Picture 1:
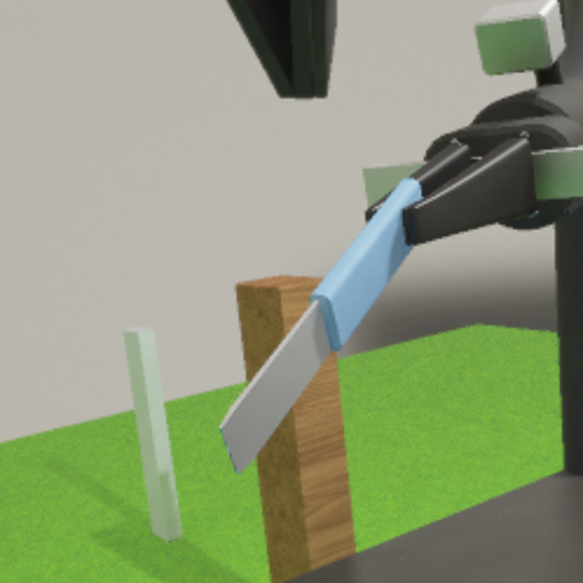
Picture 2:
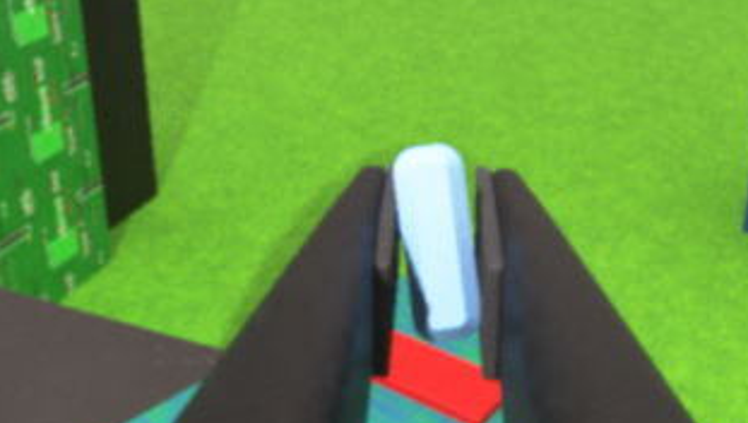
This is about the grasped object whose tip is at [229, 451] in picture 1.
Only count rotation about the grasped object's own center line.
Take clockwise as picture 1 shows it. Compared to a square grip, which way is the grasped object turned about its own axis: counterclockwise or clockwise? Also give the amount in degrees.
clockwise, 8 degrees
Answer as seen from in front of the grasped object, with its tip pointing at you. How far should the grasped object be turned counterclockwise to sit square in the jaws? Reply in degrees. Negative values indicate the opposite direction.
8
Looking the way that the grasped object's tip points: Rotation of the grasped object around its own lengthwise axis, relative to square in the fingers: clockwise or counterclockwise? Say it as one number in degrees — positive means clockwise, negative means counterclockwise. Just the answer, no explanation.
-8
